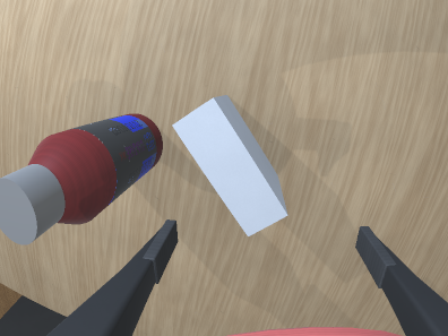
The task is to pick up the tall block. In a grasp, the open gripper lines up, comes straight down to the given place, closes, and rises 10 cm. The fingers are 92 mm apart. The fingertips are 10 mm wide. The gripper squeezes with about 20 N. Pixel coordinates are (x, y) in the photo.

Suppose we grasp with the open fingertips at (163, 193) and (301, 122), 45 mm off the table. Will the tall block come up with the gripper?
Yes
